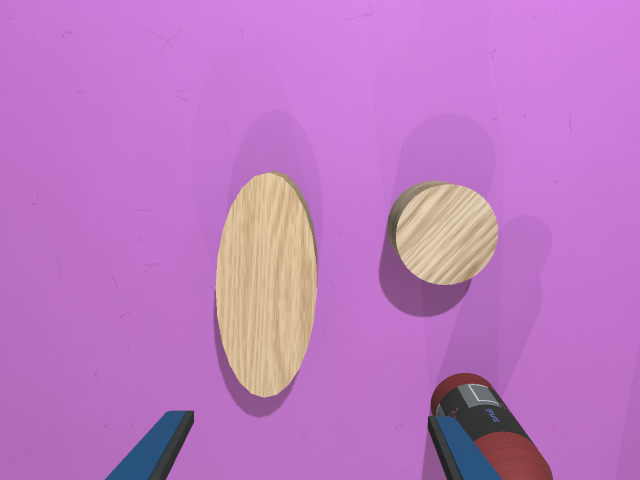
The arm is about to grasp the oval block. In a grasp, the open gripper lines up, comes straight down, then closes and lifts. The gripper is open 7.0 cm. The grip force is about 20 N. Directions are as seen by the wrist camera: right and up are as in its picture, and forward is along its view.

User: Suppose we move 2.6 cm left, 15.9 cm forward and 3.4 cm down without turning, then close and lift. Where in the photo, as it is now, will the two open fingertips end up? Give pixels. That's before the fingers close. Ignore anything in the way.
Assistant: (218, 378) and (330, 381)

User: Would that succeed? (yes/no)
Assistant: no

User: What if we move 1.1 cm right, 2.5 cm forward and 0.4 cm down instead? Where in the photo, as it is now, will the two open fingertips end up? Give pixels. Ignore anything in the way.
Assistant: (244, 401) and (443, 406)

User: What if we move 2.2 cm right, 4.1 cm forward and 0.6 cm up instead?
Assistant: (279, 360) and (462, 364)

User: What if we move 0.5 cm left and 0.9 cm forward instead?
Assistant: (185, 405) and (404, 410)

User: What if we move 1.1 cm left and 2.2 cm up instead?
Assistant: (156, 342) and (389, 347)

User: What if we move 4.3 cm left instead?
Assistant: (49, 415) and (282, 421)

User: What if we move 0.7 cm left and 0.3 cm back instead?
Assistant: (168, 420) and (406, 425)

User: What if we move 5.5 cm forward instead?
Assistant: (228, 368) and (398, 371)
